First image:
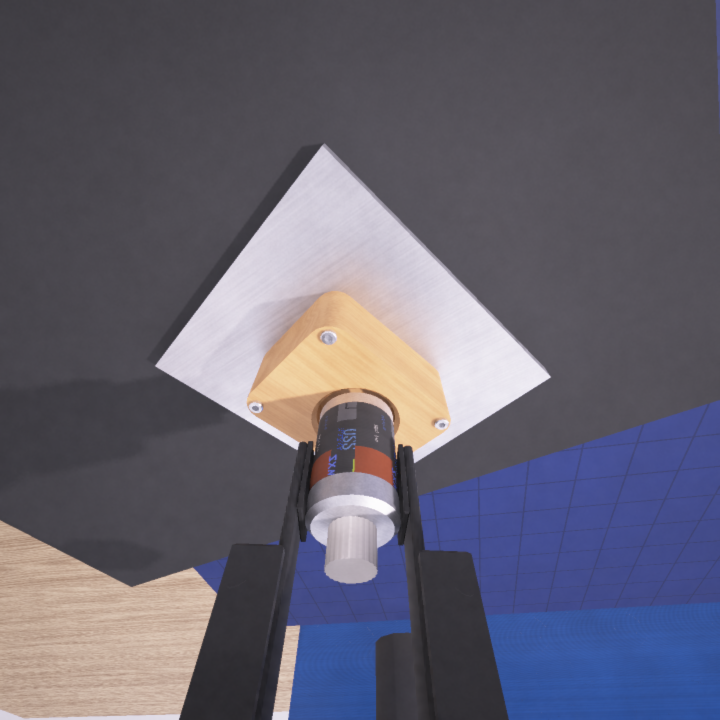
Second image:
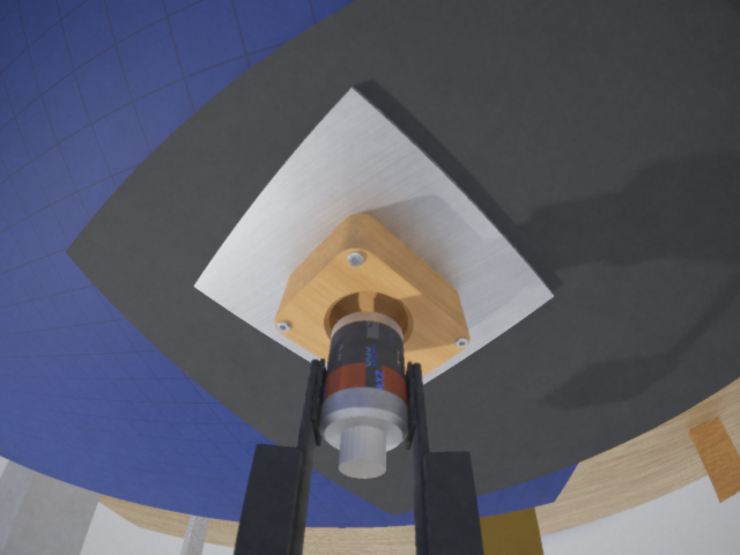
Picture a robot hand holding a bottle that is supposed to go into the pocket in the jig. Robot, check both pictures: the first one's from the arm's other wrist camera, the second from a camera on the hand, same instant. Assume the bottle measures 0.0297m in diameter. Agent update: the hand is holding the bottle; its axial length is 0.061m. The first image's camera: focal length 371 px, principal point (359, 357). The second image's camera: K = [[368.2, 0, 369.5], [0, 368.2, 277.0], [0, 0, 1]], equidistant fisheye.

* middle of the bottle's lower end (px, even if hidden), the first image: (356, 416)
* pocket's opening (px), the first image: (355, 421)
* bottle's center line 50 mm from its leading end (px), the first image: (352, 533)
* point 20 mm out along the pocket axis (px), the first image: (354, 459)
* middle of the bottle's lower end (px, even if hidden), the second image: (367, 335)
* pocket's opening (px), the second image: (368, 326)
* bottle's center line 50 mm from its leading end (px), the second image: (363, 440)
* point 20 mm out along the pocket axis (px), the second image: (367, 362)
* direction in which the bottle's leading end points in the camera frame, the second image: [0.02, -0.57, 0.82]
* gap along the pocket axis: 1.1 mm
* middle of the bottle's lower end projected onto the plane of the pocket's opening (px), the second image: (367, 333)
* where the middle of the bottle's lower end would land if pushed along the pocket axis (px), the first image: (356, 414)

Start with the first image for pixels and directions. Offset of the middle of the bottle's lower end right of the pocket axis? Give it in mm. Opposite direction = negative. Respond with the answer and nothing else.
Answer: 0.4

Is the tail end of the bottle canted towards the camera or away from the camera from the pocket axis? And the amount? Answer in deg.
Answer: 0.0°

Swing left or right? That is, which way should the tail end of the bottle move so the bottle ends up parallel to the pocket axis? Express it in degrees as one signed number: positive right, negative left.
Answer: 0.0

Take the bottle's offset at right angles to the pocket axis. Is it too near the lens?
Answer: Yes

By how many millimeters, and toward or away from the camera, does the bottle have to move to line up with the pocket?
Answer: 4.1 mm away from the camera.

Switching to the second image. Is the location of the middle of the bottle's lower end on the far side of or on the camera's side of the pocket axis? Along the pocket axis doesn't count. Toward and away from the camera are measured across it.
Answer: far side

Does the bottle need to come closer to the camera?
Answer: Yes.
